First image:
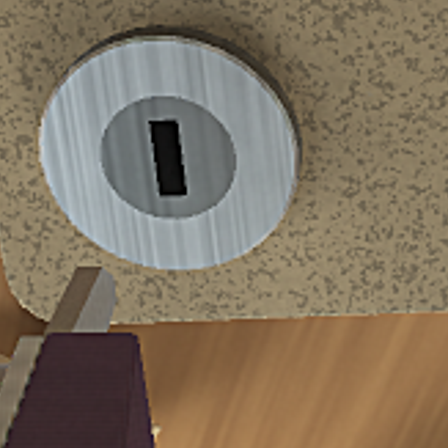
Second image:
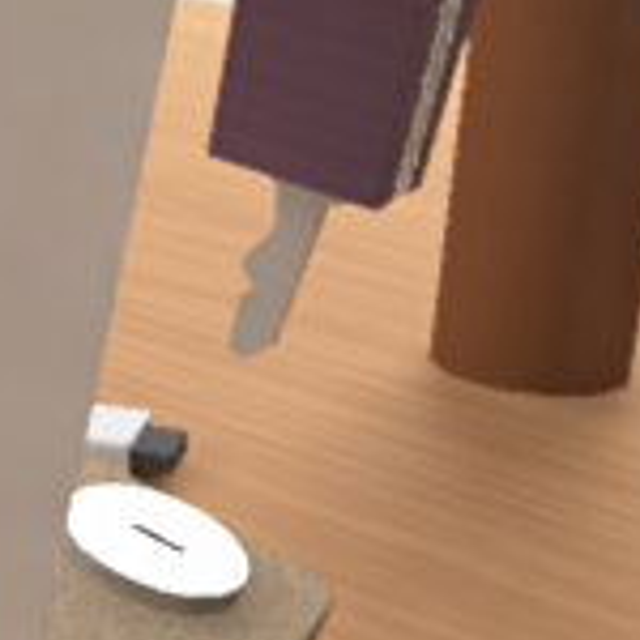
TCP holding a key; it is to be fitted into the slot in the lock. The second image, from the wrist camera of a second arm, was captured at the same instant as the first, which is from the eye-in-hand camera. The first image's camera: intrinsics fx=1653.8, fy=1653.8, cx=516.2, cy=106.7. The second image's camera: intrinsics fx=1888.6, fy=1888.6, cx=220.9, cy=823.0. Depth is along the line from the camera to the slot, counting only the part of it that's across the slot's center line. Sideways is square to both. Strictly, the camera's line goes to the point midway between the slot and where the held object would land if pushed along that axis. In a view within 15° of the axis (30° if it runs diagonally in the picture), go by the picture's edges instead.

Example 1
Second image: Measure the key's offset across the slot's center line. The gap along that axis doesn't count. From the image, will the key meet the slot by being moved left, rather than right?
Yes
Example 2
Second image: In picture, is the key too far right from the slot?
Yes
